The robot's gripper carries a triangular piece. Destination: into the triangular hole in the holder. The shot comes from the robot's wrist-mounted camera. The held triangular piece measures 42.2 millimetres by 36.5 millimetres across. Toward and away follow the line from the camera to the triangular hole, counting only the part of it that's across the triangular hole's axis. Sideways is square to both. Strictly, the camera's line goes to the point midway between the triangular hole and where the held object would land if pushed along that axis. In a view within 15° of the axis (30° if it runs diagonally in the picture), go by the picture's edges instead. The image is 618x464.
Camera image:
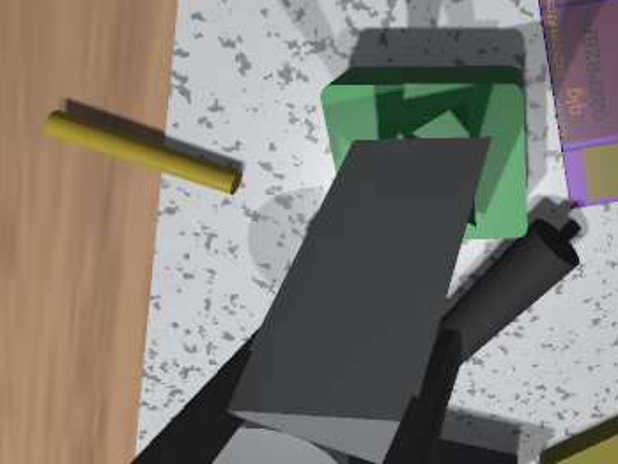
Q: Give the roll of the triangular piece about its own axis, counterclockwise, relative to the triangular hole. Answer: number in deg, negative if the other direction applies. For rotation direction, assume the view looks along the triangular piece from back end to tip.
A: -22
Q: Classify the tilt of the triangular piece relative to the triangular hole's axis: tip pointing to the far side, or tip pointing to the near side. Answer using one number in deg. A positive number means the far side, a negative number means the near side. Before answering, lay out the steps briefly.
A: If it were straight, the triangular piece would be seen about 23° from end-on
It's seen about 50° from end-on
Its back end leans 50 - 23 = 27° to the far side, so its tip points to the near side
Answer: -27
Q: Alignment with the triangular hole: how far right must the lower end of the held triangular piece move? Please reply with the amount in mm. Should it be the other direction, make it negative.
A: -1.0
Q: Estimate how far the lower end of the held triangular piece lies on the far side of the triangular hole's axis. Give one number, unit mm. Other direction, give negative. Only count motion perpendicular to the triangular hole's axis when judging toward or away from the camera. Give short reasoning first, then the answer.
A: Tip at (435,168), triangular hole at (431,168)
Gap along the axis ≈ 14.6 mm
Pushed straight in, it lands at (441,151)
Its miss has a component of 18.4 px to the near side
Scale that way ≈ 2.82 px/mm
Offset = 18.4 / 2.82 = 6.5 mm
Answer: -6.5
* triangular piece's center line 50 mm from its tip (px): (383,313)
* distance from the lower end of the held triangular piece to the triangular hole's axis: 6.6 mm
